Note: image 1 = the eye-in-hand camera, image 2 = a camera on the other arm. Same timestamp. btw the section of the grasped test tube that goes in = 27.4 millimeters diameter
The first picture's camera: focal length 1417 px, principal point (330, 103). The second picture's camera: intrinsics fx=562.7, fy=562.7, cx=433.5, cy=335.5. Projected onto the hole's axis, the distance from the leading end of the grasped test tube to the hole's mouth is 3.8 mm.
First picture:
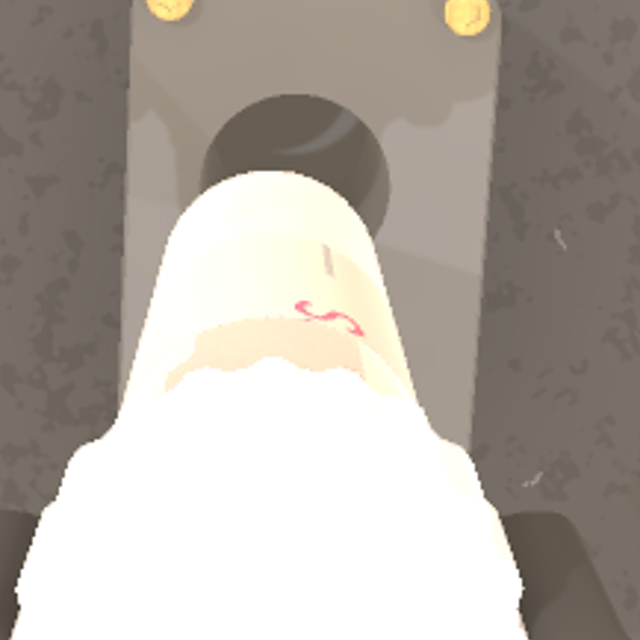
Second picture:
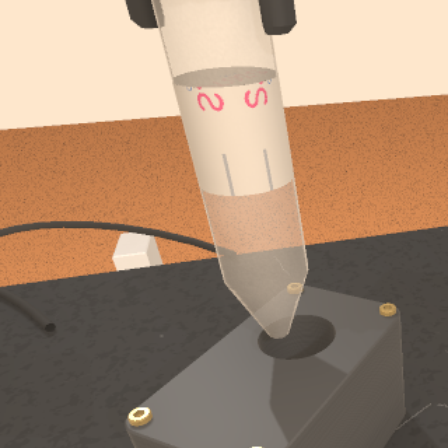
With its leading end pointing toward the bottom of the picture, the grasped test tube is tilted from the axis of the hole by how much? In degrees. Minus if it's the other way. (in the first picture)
0
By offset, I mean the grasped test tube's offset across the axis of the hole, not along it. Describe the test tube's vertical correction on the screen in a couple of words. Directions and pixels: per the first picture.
Move it up
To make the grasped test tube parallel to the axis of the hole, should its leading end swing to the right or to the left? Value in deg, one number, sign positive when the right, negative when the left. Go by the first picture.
0
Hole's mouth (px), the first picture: (295, 188)
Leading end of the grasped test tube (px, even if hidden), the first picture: (270, 228)
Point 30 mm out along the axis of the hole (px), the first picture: (299, 239)
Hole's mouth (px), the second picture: (297, 335)
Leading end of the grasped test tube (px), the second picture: (279, 333)
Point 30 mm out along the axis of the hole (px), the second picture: (283, 263)
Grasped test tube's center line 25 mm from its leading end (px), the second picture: (266, 271)
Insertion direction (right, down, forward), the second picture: [0.01, 0.81, 0.58]
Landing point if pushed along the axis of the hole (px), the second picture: (280, 341)
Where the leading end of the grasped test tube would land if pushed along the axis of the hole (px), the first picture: (270, 221)
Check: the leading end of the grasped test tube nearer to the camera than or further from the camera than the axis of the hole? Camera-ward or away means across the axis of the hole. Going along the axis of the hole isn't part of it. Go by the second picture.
Nearer
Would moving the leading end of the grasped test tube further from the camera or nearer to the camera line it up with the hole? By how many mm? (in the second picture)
2 mm further
